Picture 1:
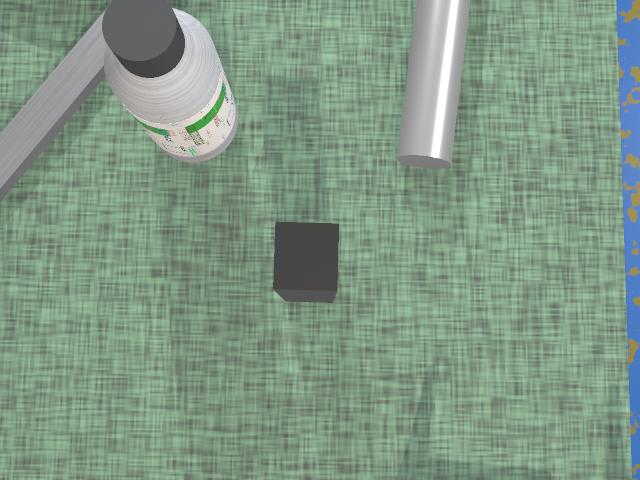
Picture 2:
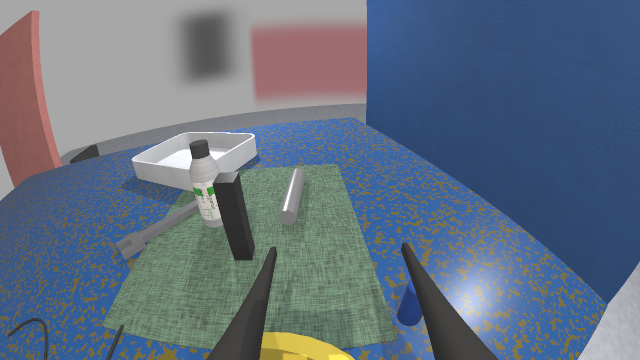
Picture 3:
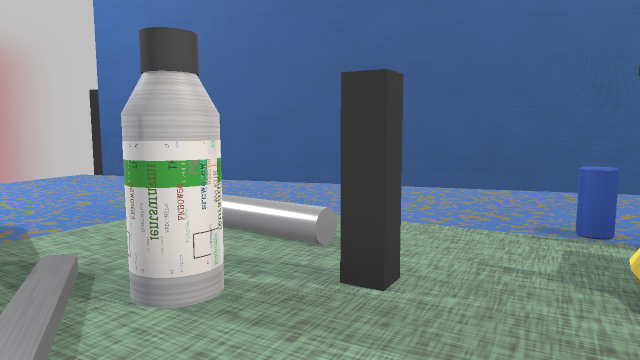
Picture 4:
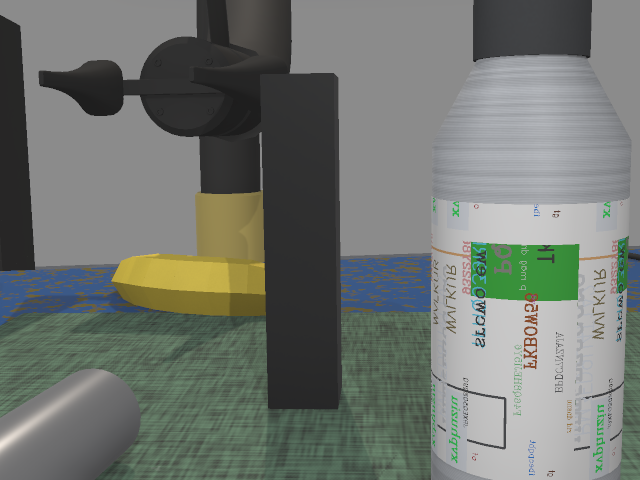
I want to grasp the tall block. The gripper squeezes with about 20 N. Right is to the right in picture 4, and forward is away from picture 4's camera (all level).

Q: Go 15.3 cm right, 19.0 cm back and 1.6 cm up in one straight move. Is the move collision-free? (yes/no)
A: yes
